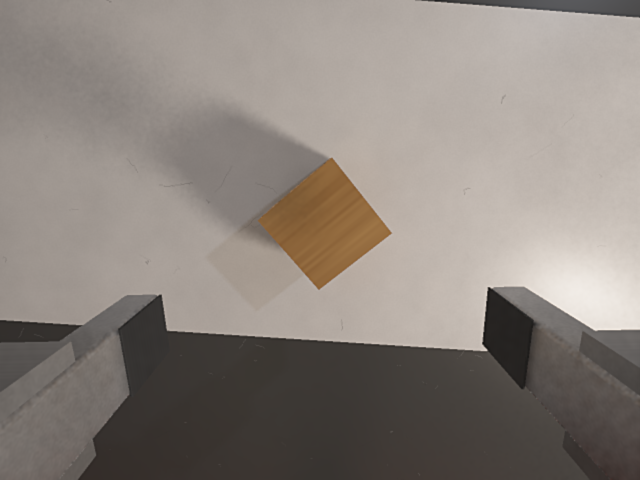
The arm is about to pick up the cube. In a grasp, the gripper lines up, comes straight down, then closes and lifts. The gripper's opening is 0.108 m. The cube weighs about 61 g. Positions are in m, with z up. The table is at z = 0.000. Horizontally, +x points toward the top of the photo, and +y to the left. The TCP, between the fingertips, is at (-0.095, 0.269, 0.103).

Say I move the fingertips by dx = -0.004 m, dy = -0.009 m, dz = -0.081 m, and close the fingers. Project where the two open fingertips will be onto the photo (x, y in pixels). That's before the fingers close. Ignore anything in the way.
(245, 263) and (432, 259)

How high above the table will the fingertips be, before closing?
0.022 m

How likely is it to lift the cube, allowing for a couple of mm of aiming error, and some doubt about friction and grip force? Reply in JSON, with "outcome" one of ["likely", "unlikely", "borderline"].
{"outcome": "unlikely"}

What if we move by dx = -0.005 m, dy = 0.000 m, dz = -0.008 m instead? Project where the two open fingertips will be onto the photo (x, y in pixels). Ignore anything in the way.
(176, 324) and (471, 318)

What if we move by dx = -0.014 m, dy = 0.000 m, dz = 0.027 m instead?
(126, 416) and (527, 408)

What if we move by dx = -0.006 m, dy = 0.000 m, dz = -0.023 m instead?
(193, 309) and (455, 303)
